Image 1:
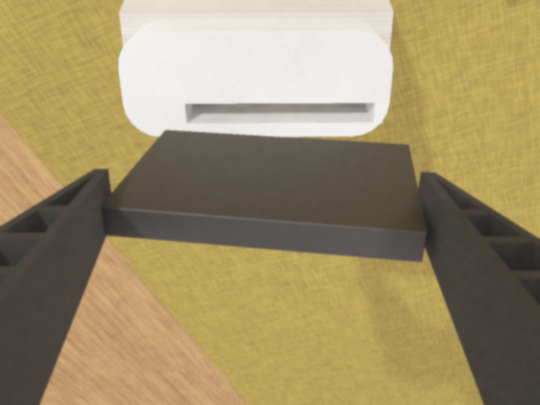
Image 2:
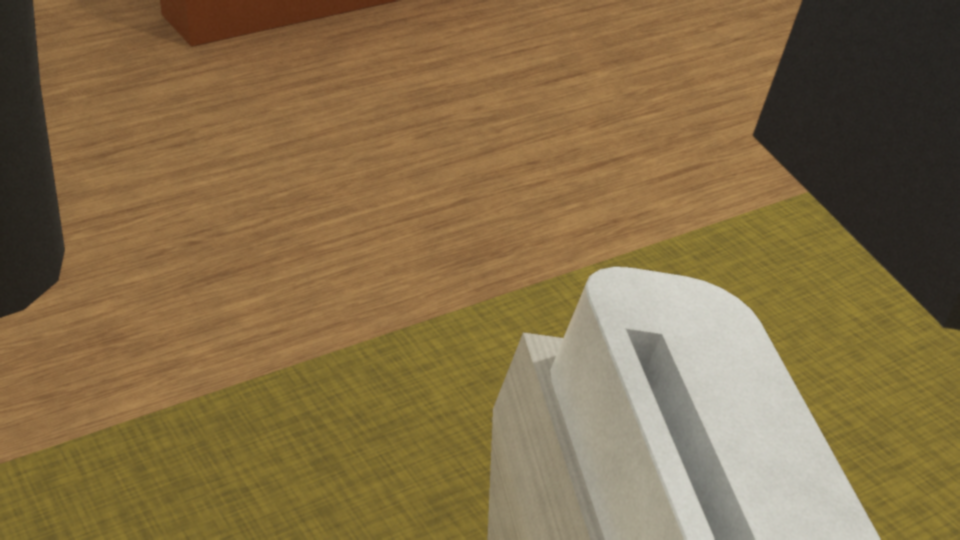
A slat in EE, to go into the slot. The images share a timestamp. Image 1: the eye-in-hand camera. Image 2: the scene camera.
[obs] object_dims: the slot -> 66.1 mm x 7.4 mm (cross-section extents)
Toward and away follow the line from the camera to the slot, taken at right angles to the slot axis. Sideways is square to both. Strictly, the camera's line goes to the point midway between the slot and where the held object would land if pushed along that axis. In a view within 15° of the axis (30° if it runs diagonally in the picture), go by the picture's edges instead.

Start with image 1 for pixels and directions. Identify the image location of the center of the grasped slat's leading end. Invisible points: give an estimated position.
[283, 148]

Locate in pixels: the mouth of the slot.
[279, 113]

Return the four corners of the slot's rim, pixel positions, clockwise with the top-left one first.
[184, 103], [375, 102], [373, 122], [186, 123]

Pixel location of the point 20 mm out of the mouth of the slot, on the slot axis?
[281, 133]

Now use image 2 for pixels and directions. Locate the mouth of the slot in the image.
[697, 454]

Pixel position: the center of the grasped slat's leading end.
[854, 222]

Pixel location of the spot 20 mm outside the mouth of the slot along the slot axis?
[745, 360]

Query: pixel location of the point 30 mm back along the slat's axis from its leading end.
[933, 30]

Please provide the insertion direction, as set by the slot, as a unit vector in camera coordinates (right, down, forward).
[-0.29, 0.81, 0.52]

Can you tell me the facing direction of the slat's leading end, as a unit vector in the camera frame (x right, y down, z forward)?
[-0.26, 0.88, 0.40]

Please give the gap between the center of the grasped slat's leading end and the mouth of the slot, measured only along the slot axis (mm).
47.4 mm

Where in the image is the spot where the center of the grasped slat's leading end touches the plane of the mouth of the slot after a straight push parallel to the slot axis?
[731, 458]

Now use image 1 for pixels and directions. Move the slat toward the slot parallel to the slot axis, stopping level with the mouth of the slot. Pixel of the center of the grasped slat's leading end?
[280, 96]

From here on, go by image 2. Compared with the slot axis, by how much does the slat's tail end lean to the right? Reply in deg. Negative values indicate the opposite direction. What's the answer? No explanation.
-5

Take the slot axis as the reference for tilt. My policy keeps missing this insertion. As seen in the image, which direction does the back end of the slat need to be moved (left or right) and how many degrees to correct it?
Right, 5 degrees

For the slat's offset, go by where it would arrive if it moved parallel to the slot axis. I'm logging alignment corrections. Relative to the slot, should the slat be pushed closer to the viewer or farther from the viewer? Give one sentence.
It should be pushed closer to the viewer.

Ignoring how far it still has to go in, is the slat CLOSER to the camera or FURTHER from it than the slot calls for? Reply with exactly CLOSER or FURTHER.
FURTHER

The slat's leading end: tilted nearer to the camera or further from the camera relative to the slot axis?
nearer

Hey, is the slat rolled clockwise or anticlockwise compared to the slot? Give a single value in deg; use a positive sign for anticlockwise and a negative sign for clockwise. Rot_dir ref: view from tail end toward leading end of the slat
-1

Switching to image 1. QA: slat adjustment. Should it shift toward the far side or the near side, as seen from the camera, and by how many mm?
Far side, 6.1 mm

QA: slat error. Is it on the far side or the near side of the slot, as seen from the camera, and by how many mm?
Near side, 6.1 mm
